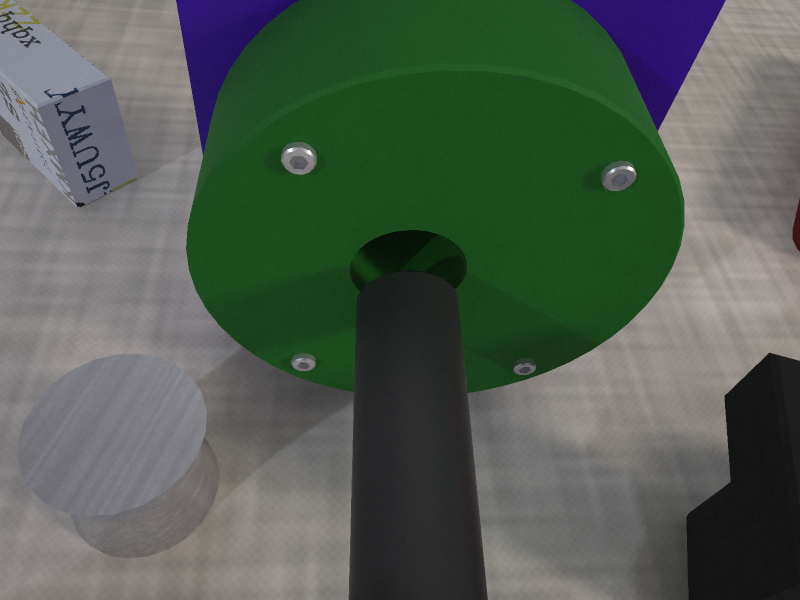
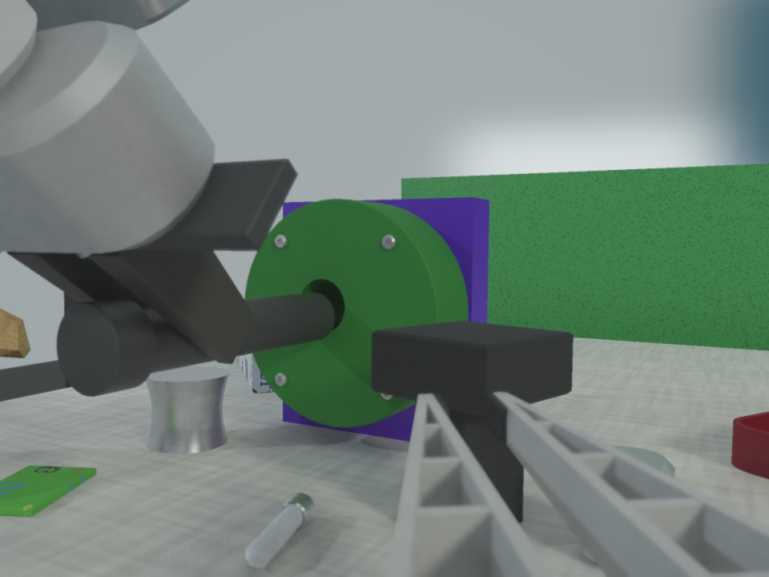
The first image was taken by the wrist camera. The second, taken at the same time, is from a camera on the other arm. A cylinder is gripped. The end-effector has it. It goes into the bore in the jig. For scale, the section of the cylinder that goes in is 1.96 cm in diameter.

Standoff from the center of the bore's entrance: 3 mm
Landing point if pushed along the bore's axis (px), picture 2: [321, 315]
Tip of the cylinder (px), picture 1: [407, 296]
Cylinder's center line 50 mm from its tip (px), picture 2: [233, 328]
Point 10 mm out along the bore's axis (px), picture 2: [307, 307]
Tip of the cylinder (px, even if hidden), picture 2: [317, 316]
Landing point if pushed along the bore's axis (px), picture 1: [406, 283]
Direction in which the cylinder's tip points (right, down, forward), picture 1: [-0.02, -0.79, 0.61]
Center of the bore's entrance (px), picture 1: [408, 270]
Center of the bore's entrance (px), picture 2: [321, 306]
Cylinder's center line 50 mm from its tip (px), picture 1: [416, 566]
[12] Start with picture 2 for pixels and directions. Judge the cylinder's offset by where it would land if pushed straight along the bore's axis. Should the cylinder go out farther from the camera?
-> No
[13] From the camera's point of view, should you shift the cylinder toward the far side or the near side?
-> The near side
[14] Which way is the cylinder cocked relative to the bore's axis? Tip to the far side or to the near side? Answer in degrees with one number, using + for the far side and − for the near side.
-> -1
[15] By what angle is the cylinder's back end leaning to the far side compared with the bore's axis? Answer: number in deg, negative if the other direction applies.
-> 1
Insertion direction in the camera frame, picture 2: [0.47, -0.05, 0.88]
